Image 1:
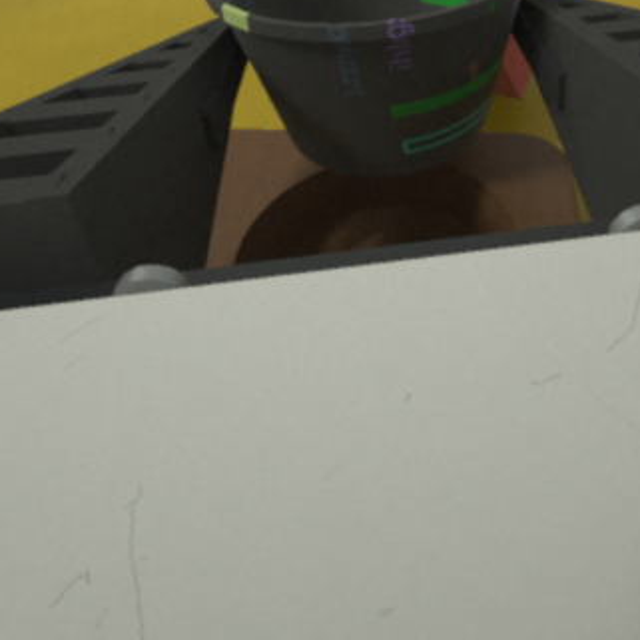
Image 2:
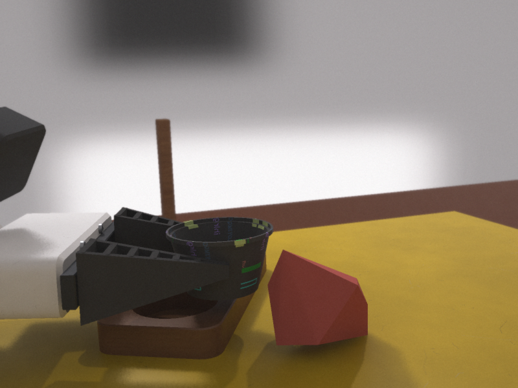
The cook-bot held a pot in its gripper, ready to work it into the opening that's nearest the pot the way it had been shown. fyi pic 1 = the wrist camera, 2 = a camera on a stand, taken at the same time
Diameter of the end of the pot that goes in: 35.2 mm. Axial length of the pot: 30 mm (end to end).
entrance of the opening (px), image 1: (376, 246)
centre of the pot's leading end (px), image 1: (388, 110)
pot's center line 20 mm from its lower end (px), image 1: (377, 9)
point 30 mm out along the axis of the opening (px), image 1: (354, 74)
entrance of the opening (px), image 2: (175, 302)
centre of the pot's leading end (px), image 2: (222, 287)
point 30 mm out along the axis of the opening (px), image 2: (171, 243)
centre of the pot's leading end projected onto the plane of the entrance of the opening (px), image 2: (223, 302)
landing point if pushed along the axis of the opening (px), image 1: (391, 145)

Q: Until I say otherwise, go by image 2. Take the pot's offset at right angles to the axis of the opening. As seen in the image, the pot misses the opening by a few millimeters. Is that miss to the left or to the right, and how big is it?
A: To the right, 23.5 mm

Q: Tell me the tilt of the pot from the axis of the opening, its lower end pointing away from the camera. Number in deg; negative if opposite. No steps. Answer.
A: 0

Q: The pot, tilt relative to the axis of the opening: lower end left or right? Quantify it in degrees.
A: 0 degrees

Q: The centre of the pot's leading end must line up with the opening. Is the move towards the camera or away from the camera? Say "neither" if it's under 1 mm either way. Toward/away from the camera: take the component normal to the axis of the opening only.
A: away

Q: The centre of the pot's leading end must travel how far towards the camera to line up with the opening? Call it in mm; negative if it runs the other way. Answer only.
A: -5.8

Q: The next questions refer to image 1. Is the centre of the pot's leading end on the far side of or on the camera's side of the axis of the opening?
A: far side

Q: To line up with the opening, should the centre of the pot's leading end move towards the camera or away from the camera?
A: towards

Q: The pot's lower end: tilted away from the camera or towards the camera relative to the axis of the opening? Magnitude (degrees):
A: 0 degrees
